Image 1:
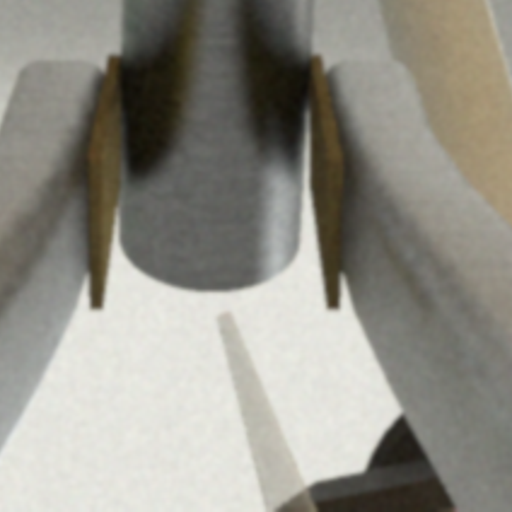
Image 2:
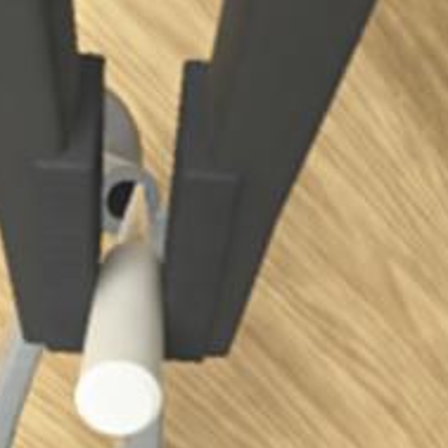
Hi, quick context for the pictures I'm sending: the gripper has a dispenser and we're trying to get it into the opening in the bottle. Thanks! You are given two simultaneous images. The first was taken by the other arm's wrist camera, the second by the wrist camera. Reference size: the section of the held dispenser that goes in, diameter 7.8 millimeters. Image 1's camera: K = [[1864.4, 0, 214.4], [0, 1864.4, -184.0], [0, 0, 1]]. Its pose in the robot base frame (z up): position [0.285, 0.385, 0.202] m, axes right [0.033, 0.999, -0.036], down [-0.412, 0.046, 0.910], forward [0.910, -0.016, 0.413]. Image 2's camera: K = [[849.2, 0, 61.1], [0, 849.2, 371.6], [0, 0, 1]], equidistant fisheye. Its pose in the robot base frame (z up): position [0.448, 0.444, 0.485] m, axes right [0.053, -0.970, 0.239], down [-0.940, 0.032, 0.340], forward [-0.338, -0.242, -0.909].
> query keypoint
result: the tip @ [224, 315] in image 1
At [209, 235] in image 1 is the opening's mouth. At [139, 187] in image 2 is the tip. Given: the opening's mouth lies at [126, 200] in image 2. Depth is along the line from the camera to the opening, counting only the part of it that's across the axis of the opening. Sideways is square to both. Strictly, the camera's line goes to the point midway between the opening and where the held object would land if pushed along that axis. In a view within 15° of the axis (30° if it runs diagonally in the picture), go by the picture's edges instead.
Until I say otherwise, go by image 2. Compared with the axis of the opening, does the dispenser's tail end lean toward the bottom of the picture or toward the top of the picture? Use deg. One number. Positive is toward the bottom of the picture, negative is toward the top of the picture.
16
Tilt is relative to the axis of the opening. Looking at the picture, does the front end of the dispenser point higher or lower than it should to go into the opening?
higher
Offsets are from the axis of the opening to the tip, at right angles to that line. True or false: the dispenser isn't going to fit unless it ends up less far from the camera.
False
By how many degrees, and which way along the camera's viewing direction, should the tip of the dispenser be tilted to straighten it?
14° toward the camera
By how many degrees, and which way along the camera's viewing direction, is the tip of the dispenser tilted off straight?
14° away from the camera
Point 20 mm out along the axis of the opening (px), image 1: [202, 413]
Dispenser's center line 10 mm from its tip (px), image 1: [254, 406]
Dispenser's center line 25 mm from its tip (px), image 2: [136, 225]
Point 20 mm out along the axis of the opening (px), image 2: [156, 218]
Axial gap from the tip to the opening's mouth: 13 mm
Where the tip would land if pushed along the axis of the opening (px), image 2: [121, 177]
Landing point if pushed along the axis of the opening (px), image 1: [228, 202]
